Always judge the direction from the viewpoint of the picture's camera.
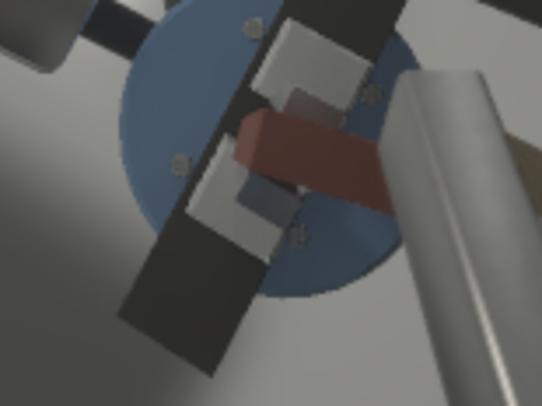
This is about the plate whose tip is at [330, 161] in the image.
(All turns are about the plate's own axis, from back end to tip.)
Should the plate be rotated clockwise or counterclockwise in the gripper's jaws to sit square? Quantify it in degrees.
Clockwise, 13°
